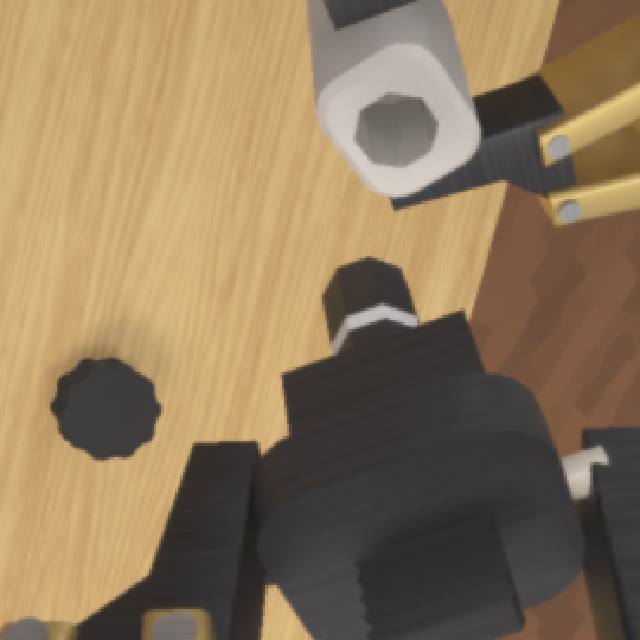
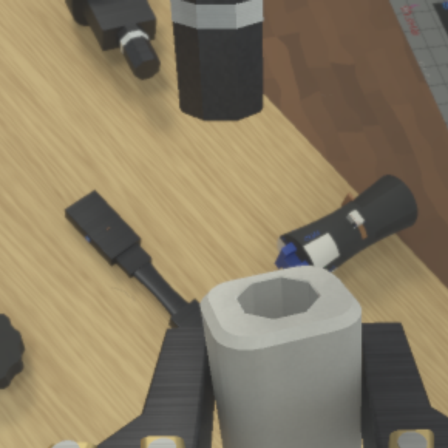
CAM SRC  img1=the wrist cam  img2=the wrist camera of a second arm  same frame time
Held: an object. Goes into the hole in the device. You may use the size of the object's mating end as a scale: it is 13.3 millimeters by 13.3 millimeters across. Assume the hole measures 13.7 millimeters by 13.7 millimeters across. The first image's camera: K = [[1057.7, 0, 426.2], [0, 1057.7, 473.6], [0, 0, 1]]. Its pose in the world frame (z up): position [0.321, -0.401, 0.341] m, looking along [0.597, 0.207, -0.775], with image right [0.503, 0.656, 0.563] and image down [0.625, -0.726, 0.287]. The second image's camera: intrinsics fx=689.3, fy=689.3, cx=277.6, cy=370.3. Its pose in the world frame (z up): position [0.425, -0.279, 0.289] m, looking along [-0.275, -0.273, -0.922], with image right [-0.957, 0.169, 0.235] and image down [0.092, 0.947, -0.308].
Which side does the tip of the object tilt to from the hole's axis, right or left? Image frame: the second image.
Left
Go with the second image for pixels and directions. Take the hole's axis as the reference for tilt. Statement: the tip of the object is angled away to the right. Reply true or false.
false
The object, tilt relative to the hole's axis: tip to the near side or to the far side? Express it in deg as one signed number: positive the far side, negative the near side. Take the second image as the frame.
5
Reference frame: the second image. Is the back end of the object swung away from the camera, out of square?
No
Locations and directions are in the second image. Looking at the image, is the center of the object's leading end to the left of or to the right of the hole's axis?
Left
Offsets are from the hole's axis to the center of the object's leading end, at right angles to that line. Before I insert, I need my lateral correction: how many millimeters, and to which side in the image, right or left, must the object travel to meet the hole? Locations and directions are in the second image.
6 mm, right
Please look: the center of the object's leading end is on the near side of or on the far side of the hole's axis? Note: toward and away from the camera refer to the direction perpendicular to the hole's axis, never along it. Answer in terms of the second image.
Far side
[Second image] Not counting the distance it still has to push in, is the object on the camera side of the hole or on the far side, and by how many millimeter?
On the far side, 10 mm.
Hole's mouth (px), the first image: (396, 132)
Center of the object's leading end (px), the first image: (366, 293)
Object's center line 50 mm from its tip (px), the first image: (421, 520)
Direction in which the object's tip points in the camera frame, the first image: [-0.18, -0.69, 0.70]
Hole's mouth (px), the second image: (277, 296)
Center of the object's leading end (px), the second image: (222, 106)
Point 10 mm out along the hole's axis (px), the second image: (273, 244)
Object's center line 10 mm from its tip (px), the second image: (219, 40)
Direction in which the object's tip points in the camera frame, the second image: [-0.01, 0.75, 0.66]
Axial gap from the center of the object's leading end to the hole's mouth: 30 mm
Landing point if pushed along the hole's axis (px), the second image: (240, 272)
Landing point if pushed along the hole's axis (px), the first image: (353, 180)
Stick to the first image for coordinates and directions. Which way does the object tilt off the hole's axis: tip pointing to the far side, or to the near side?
Far side
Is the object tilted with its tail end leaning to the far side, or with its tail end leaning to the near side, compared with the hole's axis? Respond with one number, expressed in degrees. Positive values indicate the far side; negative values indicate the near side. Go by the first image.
-5
